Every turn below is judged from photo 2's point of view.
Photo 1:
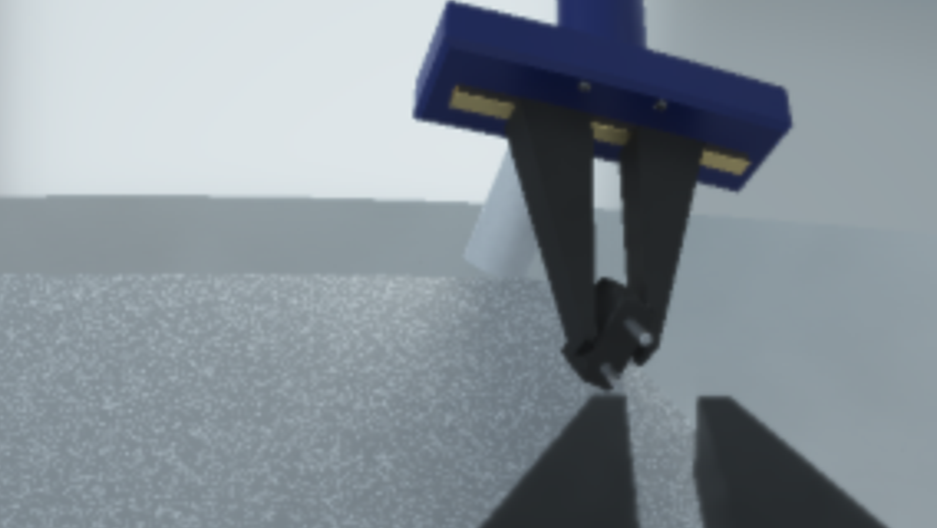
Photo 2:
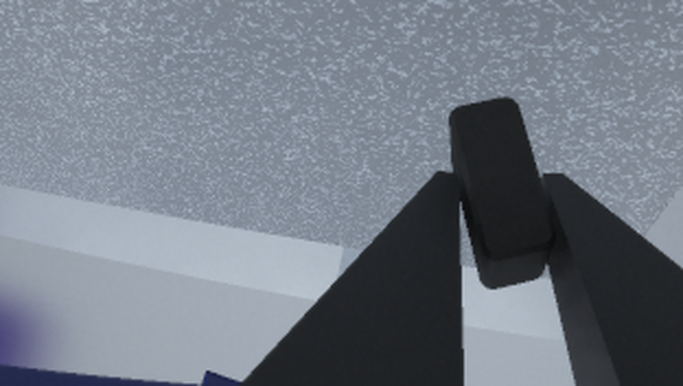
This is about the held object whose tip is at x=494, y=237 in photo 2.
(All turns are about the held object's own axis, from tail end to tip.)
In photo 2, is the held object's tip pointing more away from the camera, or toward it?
away
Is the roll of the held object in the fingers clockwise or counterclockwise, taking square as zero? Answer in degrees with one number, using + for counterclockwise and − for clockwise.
14
